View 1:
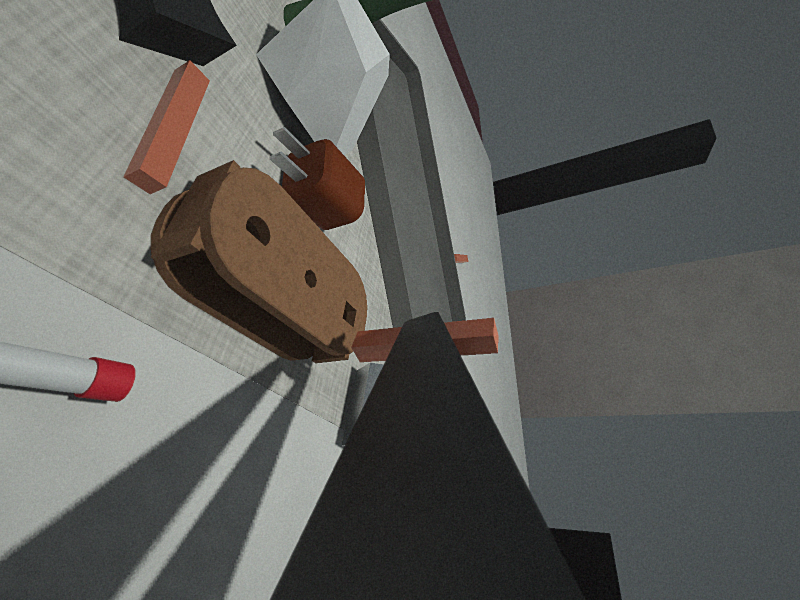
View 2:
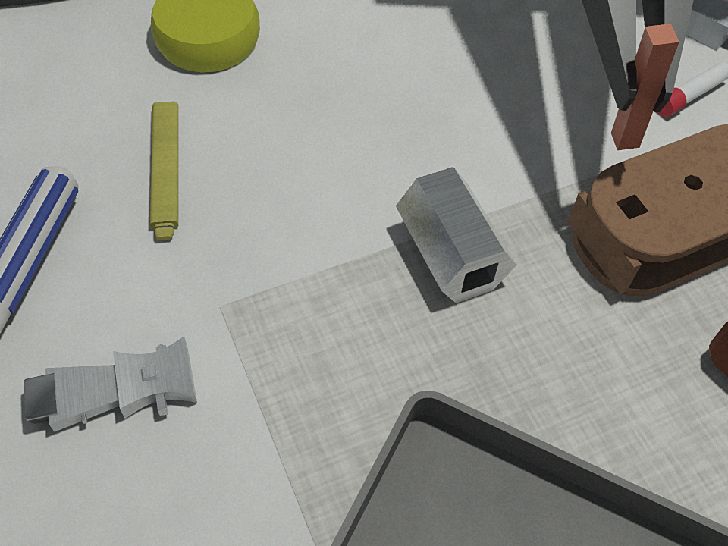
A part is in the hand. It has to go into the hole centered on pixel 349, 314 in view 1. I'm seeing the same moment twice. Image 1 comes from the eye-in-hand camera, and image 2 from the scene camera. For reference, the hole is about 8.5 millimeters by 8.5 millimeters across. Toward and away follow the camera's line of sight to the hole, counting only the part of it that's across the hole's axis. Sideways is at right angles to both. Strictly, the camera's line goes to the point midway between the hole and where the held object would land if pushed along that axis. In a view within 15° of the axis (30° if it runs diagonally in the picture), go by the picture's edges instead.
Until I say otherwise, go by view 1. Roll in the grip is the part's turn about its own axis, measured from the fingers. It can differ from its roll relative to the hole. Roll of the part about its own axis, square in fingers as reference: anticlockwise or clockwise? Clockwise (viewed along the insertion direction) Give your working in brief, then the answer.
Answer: Across its tip, its midline runs from (354, 339) to (362, 354)
Square in the fingers, that would run from (355, 337) to (362, 355)
So it's rolled about 10° anticlockwise
So: anticlockwise
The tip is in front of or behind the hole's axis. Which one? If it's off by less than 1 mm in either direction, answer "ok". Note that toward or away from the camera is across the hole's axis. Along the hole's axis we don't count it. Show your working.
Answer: View 1: tip at (358, 346), hole at (349, 314)
View 2: tip at (625, 140), hole at (632, 206)
Let g be the gap along the axis, d the offset away from view 1's camera, and s the offset downward in view 1
s ≈ 13.2 mm
In view 1 it looks 1.3 mm out along the axis: 0.84 g + 0.54 d - 0.03 s = 1.3
In view 2 it looks 20.4 mm out along the axis: 0.66 g - 0.75 d + 0.05 s = 20.4
Solving: g = 12.1 mm, d = -15.7 mm
So: in front
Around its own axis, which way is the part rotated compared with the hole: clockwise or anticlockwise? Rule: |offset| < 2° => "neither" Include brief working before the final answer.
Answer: Across its tip, its midline runs from (354, 339) to (362, 354)
Matched to the hole, that would run from (353, 342) to (363, 351)
So it's rolled about 18° clockwise
So: clockwise
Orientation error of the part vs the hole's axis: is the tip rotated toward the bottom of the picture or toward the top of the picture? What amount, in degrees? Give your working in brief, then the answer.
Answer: Tip at (358, 346)
30 mm back along its center line: (436, 340)
If it were straight, that would be at (434, 337)
The difference has a component of 3.4 px toward the bottom of the picture
At about 2.97 px/mm, that's 3.4 / 2.97 = 1.1 mm
Its rear end leans asin(1.1 / 30) = 2° that way, so its tip points toward the top of the picture
So: up, 2°
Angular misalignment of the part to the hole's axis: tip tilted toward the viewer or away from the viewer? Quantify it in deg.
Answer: toward, 3°
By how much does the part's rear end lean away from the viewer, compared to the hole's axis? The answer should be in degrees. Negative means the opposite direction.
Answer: 3
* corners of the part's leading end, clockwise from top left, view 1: (357, 331), (365, 346), (359, 362), (351, 347)
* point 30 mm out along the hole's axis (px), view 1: (414, 303)
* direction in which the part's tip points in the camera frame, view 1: [-0.92, 0.12, 0.36]
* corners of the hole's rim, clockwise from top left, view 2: (615, 202), (635, 194), (649, 211), (629, 219)
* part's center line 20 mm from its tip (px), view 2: (638, 101)
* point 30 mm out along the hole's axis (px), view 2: (659, 150)
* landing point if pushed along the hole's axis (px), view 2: (615, 162)
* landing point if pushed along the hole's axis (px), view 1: (332, 350)
